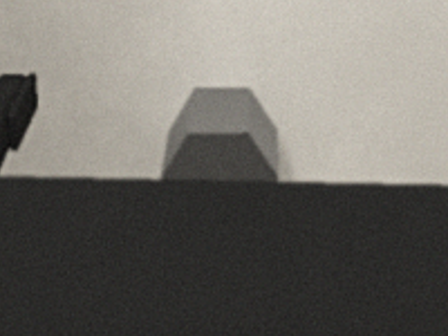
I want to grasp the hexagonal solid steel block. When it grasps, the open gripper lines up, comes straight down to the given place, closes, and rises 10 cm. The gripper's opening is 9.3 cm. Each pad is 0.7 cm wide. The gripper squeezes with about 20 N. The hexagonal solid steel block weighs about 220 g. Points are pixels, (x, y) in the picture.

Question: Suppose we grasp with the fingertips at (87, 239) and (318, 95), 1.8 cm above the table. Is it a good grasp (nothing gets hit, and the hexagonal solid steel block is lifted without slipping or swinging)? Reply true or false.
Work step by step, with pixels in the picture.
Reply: Way in: clear.
The fingers overlap it by 1.4 cm from their tips.
Width at the pads: 3.1 cm
Once gripped, the pads press on it head-on.
Weight: about 220 g
Center of mass: (221, 153), 0.0 cm horizontally from the middle of where it's gripped
The pads can hold that.
Answer: true
